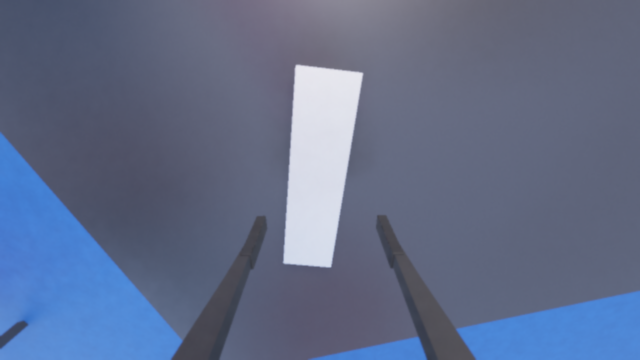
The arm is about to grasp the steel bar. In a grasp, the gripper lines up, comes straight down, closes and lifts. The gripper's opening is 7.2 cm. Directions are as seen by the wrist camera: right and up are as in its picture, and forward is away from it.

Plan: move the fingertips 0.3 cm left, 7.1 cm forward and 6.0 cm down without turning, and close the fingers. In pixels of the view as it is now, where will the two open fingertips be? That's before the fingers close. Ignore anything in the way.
[280, 272] and [355, 271]

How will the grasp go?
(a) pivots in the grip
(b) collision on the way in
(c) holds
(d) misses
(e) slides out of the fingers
d

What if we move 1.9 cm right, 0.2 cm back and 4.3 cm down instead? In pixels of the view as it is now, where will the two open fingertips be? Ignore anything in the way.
[296, 288] and [407, 288]

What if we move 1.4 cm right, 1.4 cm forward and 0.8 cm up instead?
[290, 208] and [391, 207]
